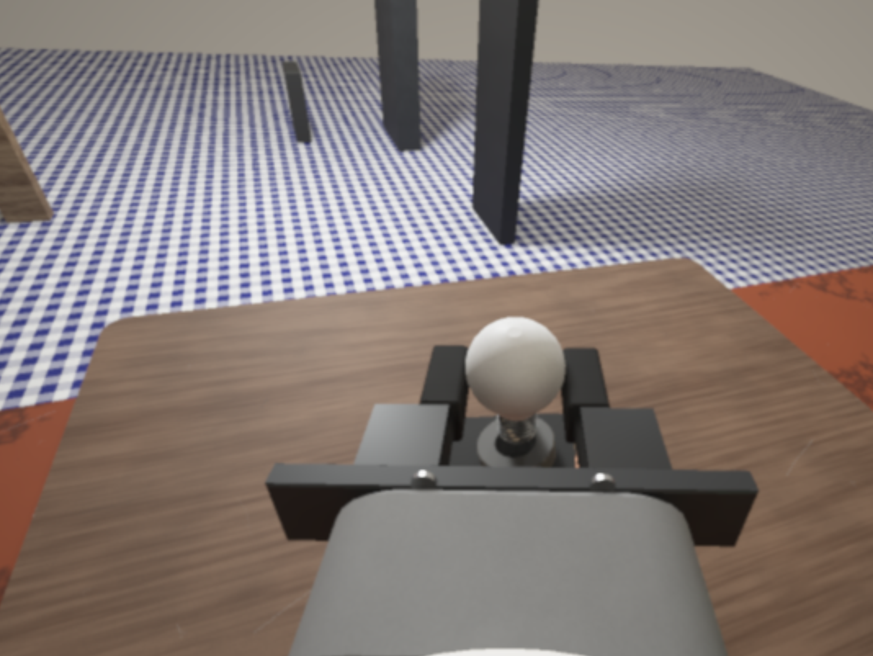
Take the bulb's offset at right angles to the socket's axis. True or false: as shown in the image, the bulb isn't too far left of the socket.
True

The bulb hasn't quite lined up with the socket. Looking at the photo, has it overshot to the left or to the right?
It has overshot to the right.

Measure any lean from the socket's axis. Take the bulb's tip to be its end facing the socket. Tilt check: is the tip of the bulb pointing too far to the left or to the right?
left

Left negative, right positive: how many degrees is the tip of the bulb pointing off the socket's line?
-5°

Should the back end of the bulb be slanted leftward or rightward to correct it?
It should be slanted leftward.

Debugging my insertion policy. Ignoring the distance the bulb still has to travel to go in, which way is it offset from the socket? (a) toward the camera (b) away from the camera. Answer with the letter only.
b

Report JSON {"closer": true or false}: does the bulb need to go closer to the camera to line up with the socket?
{"closer": true}

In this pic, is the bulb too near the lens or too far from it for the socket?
Too far

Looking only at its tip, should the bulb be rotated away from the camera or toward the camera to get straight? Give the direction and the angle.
Toward the camera, 8°

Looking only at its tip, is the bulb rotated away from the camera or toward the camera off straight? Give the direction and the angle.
Away from the camera, 8°
